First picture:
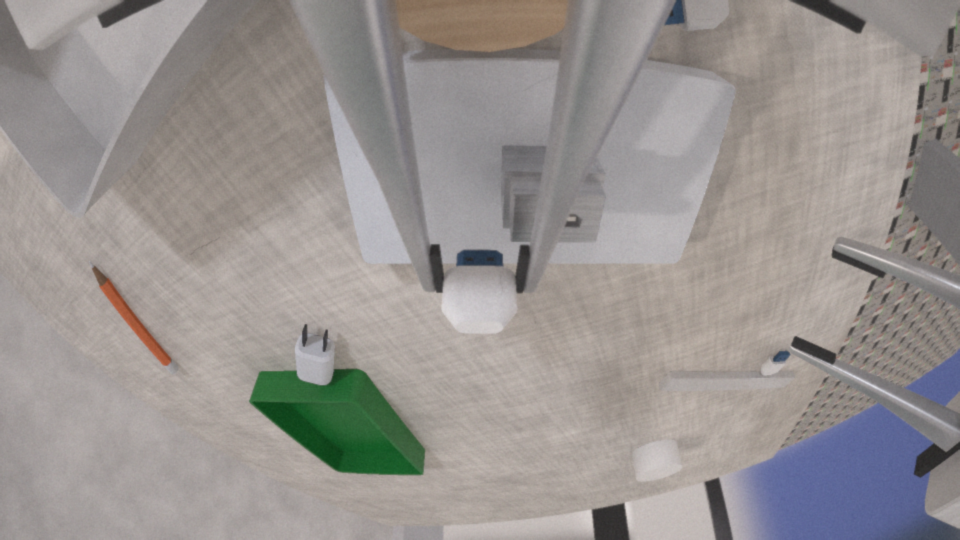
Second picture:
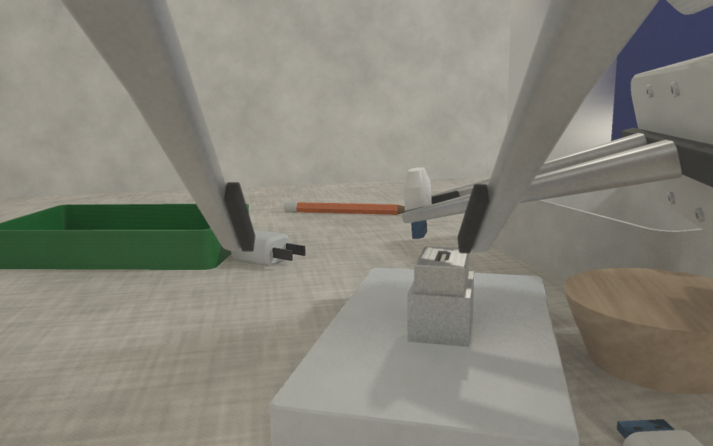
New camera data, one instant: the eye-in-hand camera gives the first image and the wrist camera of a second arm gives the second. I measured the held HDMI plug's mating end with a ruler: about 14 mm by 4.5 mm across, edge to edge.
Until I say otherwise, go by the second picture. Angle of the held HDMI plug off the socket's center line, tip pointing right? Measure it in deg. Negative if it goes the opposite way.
+3.7
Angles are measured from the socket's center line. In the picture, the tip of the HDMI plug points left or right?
right
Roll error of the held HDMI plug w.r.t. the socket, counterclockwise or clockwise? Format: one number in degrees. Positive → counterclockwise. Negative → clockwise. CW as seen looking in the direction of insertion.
-0.7
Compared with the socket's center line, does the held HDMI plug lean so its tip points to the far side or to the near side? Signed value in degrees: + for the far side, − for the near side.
-0.5
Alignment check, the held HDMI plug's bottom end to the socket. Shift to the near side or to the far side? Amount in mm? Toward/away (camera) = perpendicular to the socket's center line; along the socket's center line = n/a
Near side, 24 mm
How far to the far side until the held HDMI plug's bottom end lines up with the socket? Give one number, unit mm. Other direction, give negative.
-24
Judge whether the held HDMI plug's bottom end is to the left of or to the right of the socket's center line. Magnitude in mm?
Left, 9 mm
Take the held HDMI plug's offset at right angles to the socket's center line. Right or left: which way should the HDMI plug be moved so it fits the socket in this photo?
right
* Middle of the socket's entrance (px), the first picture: (557, 220)
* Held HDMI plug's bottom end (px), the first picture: (479, 254)
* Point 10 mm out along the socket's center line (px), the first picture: (562, 241)
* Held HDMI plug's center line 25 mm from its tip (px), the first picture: (479, 321)
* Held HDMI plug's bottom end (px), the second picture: (420, 235)
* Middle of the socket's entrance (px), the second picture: (443, 256)
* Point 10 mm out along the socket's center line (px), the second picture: (443, 229)
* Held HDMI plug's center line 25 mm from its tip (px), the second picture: (416, 174)
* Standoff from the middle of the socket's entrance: 2 mm
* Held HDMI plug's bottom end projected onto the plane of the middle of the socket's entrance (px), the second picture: (420, 239)
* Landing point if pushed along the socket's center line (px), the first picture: (479, 250)
